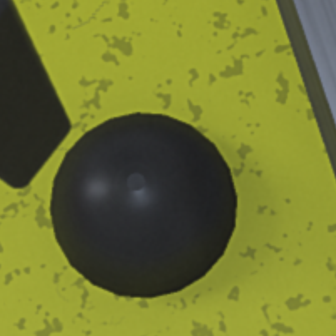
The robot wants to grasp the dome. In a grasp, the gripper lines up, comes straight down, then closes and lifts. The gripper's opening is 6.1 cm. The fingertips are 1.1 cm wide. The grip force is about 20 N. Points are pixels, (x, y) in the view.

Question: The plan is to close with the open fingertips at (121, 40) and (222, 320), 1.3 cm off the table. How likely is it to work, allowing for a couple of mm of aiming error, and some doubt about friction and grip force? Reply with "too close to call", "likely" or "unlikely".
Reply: unlikely
